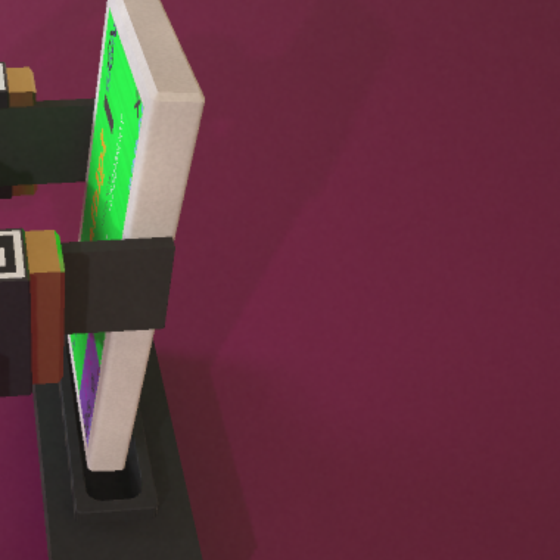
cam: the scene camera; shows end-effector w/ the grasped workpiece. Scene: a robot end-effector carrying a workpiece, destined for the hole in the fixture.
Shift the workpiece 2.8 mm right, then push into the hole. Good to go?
Not yet. Swing the workpiece's rear end 4° left and 6° to the near side, pivoting on its tip. Then make that move, and push it straight in.

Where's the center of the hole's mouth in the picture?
(101, 409)

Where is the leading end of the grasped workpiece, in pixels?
(93, 397)

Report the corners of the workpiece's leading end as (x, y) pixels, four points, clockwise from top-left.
(70, 334), (94, 334), (119, 469), (91, 470)

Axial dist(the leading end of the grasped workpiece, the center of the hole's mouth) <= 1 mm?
No

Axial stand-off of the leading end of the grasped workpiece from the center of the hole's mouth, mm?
6.4 mm

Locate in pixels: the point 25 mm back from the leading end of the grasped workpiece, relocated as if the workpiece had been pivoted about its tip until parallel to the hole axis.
(96, 341)

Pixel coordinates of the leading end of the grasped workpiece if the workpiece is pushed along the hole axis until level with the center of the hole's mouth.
(92, 410)

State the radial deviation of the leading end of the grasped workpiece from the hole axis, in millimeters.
2.9
